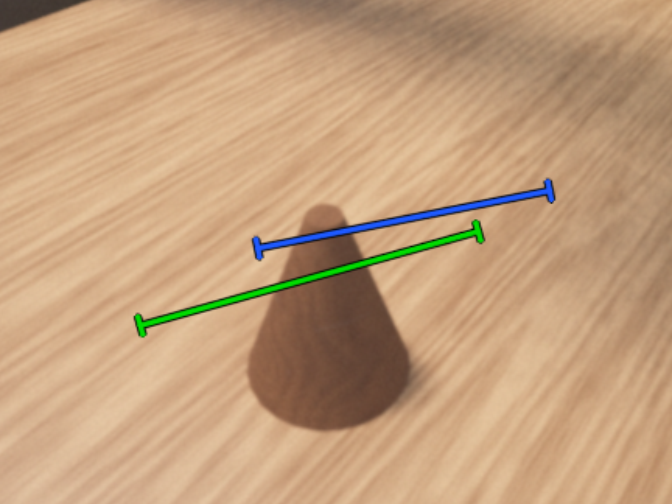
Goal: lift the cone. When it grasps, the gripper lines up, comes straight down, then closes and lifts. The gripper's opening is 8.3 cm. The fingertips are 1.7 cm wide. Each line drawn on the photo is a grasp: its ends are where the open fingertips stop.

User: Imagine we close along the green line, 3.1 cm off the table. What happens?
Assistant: It's held firmly, and lifts cleanly.
